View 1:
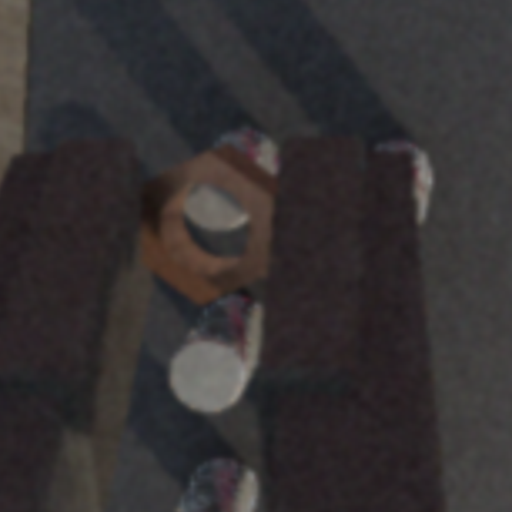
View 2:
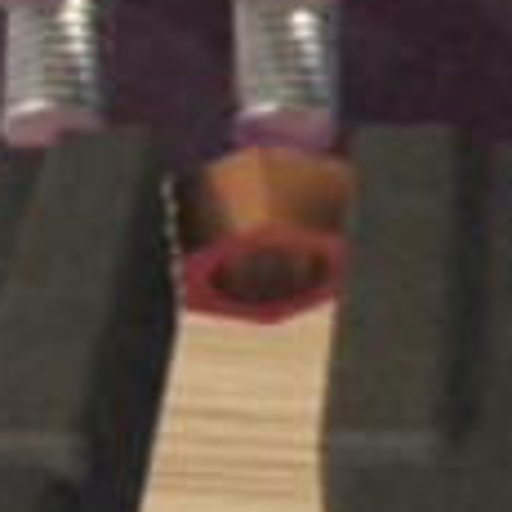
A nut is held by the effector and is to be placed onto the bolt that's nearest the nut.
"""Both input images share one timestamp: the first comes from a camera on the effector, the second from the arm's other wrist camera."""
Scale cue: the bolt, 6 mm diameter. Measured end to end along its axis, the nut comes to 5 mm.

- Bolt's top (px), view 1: (217,193)
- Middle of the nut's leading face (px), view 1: (225,215)
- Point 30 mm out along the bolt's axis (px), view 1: (137,279)
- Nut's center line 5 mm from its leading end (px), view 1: (205,228)
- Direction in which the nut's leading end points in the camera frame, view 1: [0.17, -0.14, 0.97]
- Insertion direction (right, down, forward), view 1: [0.04, -0.13, 0.99]
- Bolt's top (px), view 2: (284,134)
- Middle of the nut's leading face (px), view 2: (259,196)
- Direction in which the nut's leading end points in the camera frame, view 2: [-0.18, -0.82, 0.54]
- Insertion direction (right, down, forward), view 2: [-0.05, -0.84, 0.54]
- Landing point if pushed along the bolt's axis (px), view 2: (260,126)
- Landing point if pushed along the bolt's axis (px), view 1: (234,204)
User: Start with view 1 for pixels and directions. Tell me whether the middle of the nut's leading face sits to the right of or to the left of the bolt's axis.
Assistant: Right
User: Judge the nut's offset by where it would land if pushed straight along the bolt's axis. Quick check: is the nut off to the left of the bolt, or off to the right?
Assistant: It's off to the right.
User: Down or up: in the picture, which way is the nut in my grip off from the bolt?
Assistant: down
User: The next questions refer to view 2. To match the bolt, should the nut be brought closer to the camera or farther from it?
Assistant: Farther
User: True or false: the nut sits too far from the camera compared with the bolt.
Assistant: False
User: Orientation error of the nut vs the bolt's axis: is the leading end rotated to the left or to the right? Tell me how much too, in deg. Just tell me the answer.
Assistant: Left, 8 deg
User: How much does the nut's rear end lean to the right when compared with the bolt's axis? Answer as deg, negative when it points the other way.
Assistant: 8
